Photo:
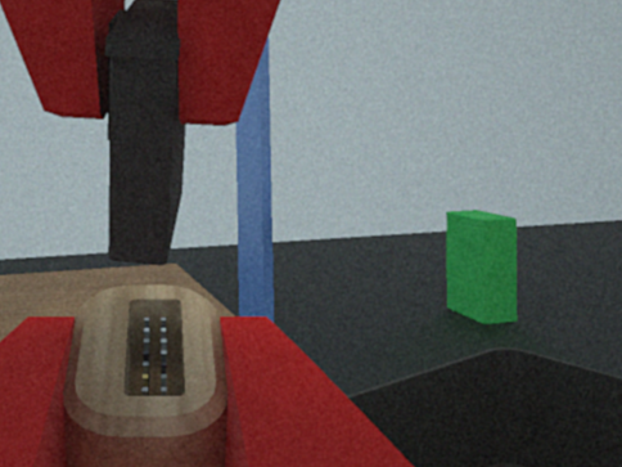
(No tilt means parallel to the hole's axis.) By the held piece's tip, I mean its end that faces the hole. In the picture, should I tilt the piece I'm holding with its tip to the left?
No
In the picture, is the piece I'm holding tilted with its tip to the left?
Yes
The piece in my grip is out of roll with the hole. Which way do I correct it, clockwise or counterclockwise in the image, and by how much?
Counterclockwise, by 7°.
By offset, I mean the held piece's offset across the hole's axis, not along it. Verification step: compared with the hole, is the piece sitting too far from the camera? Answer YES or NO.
YES
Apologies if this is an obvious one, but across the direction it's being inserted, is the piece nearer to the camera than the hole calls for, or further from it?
further
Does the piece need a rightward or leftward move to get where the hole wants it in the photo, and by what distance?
Rightward, 0.8 mm
